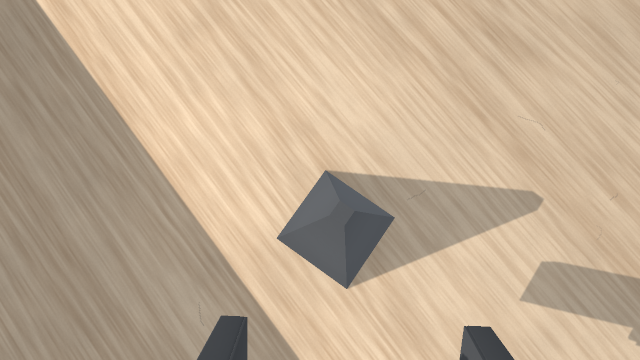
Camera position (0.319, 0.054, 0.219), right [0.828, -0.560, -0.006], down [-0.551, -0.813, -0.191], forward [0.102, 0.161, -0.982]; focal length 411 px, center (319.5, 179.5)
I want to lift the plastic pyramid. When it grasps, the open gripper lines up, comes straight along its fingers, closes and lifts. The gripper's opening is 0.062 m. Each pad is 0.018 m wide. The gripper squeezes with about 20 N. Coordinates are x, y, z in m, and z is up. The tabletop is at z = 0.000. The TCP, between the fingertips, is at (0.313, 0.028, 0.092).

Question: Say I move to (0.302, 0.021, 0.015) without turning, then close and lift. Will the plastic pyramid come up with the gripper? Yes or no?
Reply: No
